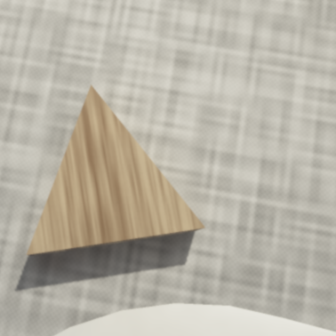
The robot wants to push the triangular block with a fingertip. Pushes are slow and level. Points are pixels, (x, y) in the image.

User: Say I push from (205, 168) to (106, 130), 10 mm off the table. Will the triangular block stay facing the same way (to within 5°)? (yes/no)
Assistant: no

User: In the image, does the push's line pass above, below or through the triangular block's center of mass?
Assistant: Above it

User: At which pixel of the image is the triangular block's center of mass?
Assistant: (106, 190)

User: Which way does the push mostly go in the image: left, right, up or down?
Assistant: left
